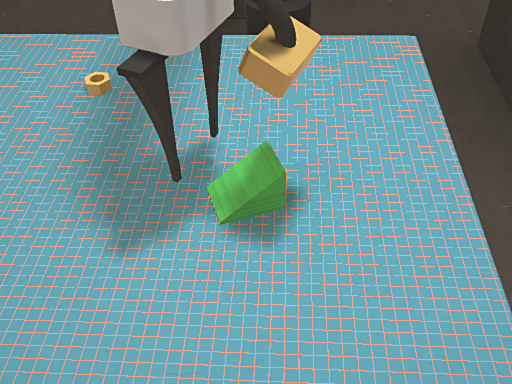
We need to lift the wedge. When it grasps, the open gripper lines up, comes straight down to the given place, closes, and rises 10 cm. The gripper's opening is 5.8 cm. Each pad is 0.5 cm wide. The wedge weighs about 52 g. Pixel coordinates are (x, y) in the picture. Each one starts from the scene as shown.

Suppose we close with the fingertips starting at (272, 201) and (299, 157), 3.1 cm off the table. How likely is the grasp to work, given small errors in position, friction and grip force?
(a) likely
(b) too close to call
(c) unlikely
c

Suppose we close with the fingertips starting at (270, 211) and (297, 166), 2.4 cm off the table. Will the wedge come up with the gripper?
No.

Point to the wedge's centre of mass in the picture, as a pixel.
(254, 184)
